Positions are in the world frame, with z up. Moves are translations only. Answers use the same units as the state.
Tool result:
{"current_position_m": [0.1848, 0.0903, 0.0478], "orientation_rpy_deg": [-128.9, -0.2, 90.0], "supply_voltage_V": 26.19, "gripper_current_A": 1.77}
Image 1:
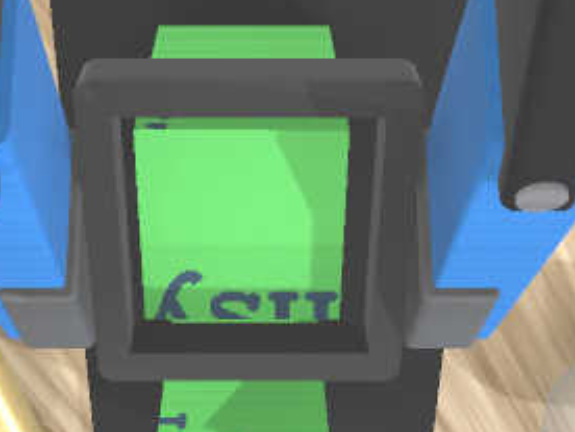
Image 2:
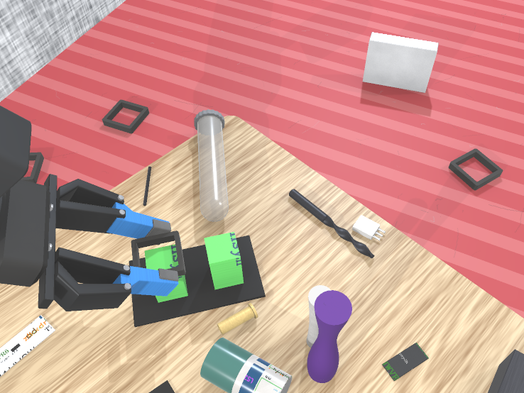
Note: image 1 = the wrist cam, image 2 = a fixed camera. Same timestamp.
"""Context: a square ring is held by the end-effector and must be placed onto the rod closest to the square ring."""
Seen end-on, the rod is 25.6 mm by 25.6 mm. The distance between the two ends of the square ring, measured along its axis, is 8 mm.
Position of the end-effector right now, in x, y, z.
[0.1848, 0.0903, 0.0478]

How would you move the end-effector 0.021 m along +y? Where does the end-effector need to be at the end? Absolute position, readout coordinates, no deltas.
[0.1848, 0.1113, 0.0478]
